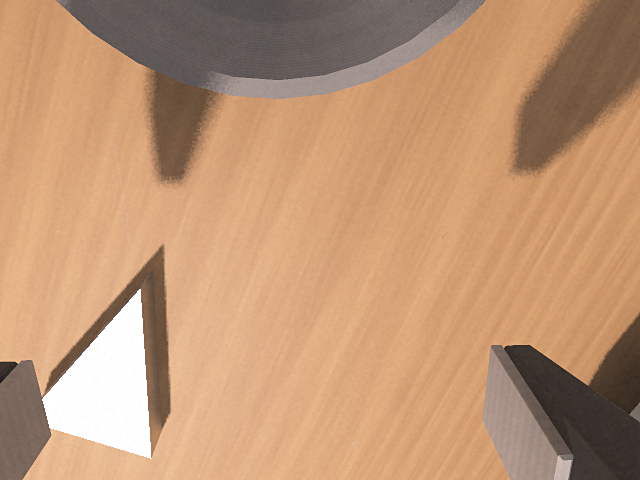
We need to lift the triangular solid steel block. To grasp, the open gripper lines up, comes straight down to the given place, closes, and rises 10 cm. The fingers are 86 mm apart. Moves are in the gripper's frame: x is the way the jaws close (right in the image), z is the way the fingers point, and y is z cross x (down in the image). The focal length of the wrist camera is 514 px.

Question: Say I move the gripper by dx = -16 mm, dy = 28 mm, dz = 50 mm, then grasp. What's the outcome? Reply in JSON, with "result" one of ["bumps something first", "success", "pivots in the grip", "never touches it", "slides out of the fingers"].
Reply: {"result": "bumps something first"}

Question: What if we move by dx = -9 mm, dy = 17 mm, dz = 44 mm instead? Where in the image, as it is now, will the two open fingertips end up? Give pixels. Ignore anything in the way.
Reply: [100, 350] and [400, 340]

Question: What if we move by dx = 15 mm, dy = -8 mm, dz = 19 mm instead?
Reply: [142, 311] and [526, 299]
